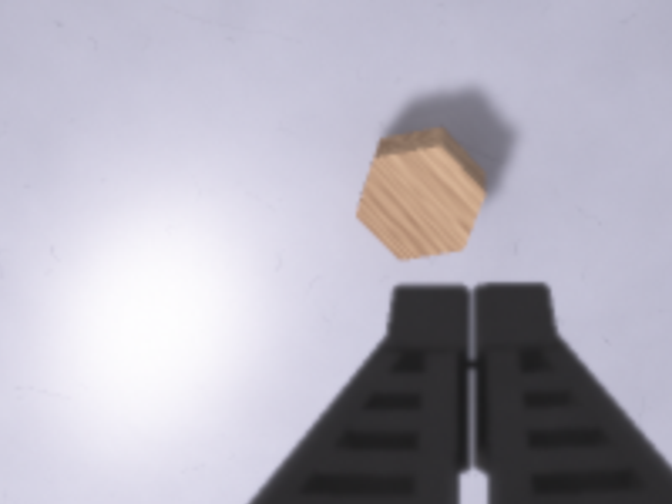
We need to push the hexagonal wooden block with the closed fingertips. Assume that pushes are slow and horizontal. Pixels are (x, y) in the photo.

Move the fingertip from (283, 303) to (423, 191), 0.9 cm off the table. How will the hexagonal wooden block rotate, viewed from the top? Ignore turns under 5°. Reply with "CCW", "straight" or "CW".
straight
